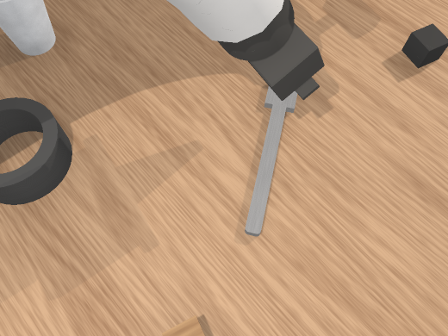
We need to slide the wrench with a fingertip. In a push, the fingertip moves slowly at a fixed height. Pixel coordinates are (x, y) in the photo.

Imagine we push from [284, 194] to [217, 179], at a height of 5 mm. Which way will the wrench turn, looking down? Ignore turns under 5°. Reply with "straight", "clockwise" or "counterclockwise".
clockwise

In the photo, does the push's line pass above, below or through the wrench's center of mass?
Below it

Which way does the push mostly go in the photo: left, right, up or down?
left
